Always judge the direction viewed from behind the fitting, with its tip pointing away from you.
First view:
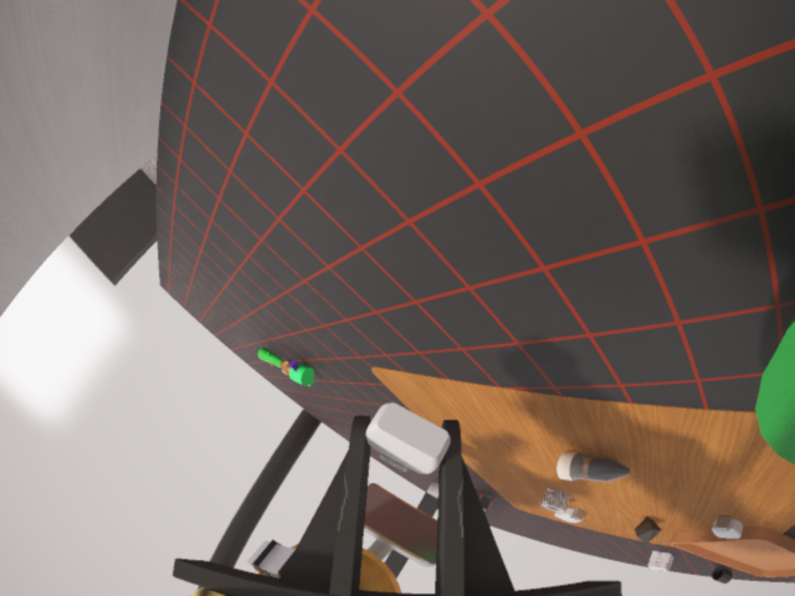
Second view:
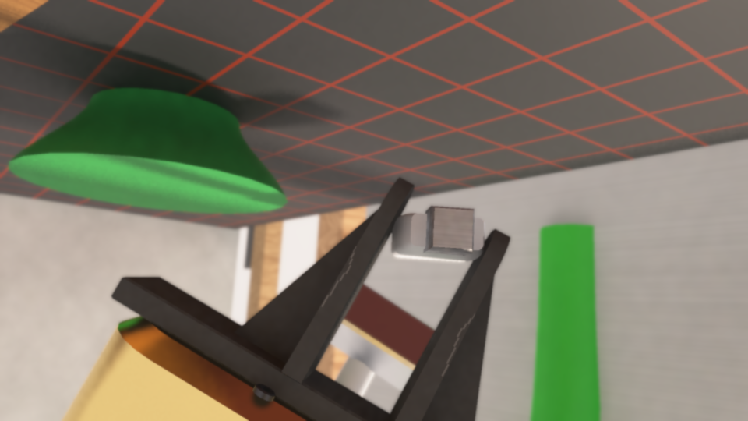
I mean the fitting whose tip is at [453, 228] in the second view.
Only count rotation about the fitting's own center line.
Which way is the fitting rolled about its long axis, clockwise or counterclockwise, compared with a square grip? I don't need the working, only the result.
clockwise
